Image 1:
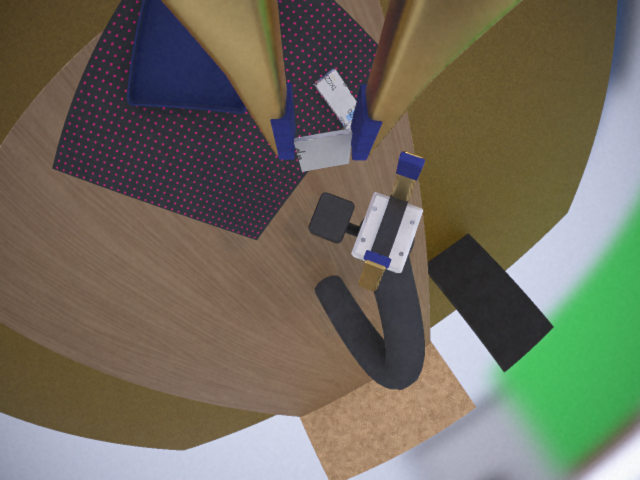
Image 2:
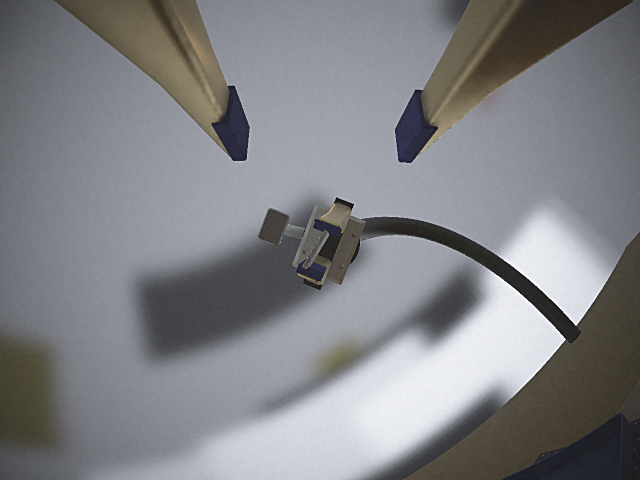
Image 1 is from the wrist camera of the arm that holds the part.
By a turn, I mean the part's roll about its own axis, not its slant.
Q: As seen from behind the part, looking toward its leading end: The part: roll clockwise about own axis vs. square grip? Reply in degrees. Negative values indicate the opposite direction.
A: -10
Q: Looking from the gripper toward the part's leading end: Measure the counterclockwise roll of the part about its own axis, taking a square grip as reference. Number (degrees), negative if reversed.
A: 10
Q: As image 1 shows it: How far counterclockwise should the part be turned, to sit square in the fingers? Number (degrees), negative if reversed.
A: -10
